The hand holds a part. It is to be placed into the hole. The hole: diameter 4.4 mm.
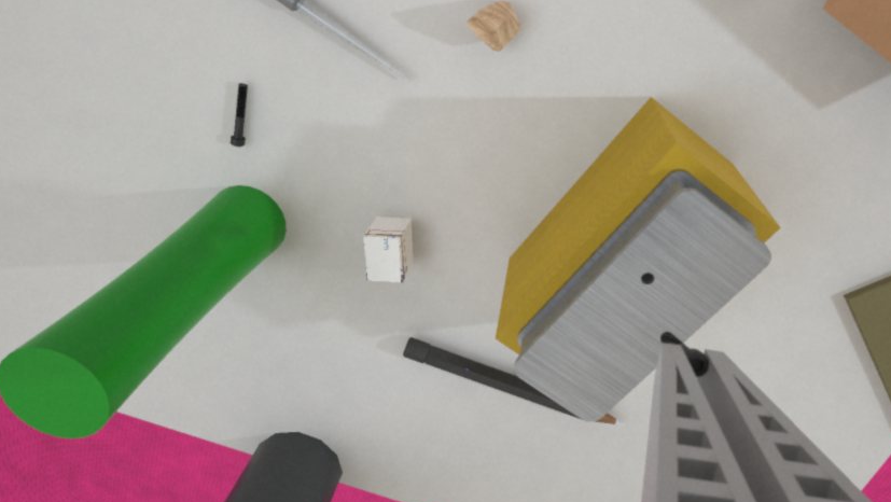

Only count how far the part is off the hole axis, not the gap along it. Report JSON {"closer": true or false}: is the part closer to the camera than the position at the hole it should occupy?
{"closer": false}
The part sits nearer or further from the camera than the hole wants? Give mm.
Further, 2 mm.
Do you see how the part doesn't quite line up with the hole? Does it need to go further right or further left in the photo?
It needs to go further left.
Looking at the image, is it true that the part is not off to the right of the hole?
No
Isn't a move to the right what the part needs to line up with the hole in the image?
No
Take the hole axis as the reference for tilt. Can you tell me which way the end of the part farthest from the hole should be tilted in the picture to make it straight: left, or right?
Left
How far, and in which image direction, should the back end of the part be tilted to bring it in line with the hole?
10° to the left
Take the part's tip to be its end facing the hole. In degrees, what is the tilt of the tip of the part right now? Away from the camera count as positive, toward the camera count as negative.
+20°
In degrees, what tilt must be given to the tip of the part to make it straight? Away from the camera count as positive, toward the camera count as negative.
-20°
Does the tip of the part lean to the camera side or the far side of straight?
It leans to the far side, by 20°.
